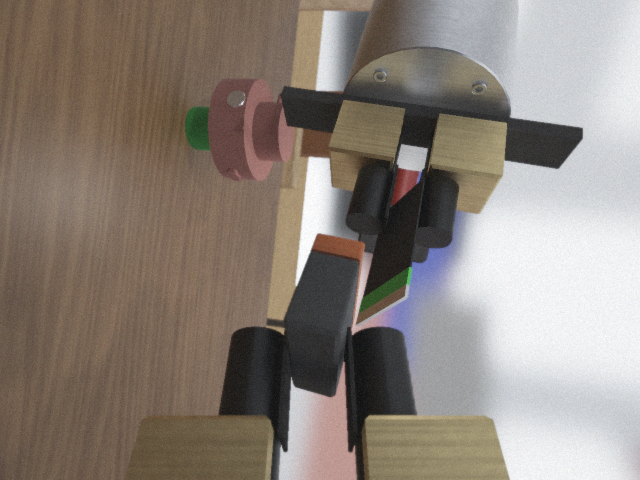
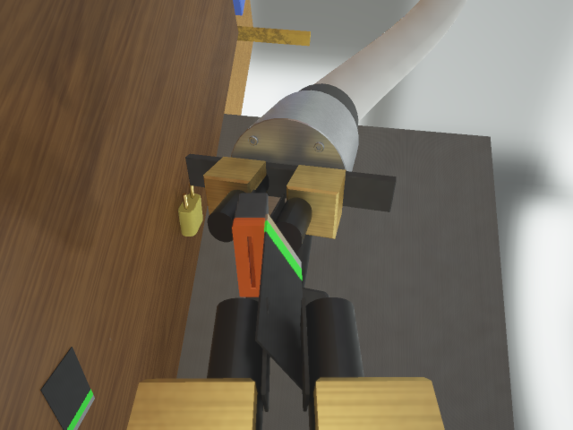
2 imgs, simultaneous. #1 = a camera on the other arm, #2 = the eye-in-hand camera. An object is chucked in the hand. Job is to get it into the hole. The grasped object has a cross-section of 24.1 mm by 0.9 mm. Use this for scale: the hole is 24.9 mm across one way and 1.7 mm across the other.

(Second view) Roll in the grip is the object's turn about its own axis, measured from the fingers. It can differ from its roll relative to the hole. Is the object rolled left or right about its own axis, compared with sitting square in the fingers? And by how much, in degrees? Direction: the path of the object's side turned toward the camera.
28.6 degrees left

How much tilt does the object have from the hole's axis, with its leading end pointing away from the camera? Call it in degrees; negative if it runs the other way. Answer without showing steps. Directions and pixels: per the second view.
0.0

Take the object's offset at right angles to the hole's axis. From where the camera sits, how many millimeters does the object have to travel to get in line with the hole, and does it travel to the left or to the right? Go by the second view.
11 mm, to the left

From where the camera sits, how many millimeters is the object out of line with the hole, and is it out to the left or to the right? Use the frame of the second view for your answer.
11 mm, to the right

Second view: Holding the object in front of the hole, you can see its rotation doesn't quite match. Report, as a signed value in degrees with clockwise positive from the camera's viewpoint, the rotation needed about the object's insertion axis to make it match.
+28.6 degrees

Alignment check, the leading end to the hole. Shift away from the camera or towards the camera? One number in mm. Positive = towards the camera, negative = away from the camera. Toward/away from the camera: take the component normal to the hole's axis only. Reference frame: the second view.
-13

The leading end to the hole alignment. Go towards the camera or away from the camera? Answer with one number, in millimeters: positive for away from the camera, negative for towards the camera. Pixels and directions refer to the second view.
13

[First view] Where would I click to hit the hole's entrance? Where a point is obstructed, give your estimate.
[337, 280]

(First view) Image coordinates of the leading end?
[379, 313]

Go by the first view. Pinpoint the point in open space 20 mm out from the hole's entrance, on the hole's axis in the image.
[354, 227]

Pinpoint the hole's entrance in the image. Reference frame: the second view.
[251, 264]

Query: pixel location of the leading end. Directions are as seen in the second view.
[284, 239]

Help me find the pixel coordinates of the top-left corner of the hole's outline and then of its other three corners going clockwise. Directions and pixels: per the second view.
[246, 237], [251, 237], [255, 288], [251, 288]

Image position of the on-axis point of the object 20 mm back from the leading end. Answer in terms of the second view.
[283, 279]

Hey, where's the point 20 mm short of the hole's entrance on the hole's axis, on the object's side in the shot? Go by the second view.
[246, 304]

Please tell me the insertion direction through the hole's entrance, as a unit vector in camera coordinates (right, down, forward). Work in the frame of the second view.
[0.00, -0.54, 0.84]

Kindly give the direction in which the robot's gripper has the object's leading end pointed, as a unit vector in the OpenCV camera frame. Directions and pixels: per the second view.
[0.00, -0.54, 0.84]

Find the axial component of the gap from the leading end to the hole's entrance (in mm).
1

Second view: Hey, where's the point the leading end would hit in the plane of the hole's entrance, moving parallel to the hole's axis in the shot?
[284, 238]

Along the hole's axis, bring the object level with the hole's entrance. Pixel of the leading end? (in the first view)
[378, 315]
